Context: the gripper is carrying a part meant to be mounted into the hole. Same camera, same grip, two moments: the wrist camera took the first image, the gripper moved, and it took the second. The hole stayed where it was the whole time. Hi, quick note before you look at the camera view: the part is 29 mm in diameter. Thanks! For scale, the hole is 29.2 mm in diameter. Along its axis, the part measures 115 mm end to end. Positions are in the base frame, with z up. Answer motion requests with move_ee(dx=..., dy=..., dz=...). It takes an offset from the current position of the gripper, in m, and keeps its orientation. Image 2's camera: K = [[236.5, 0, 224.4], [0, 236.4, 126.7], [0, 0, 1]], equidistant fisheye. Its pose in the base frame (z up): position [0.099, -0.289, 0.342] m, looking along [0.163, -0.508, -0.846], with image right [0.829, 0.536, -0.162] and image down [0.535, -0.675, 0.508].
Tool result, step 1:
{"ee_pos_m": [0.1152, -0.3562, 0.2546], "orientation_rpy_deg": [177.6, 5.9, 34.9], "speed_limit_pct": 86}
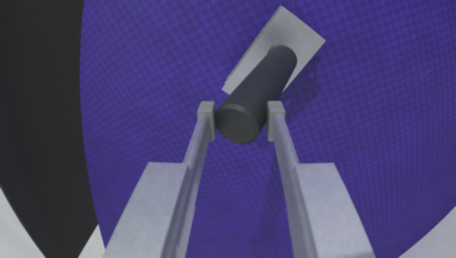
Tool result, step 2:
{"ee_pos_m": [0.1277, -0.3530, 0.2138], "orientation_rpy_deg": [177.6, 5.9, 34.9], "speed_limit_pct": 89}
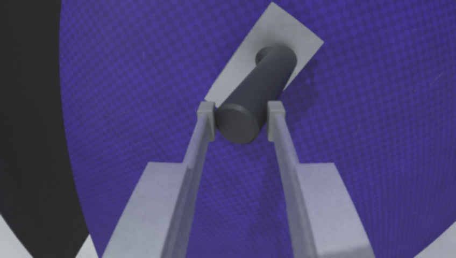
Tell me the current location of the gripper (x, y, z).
[0.1277, -0.3530, 0.2138]
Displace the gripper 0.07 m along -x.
move_ee(dx=-0.0700, dy=0.0000, dz=0.0000)
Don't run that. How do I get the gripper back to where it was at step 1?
move_ee(dx=-0.0125, dy=-0.0032, dz=0.0408)
